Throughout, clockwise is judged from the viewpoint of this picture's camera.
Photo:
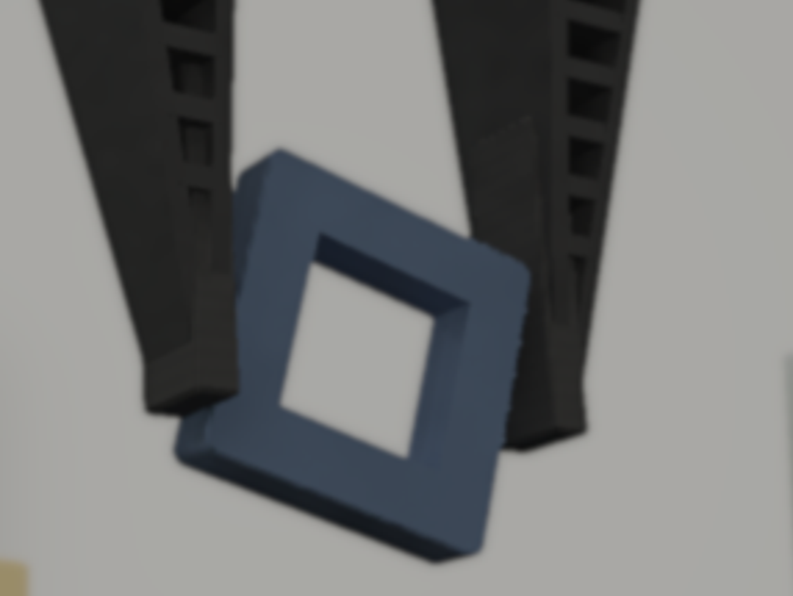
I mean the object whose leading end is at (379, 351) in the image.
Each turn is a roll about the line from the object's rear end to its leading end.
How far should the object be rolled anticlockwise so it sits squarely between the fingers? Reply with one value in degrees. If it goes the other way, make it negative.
16.3

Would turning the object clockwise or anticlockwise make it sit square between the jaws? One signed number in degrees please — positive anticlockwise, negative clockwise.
16.3
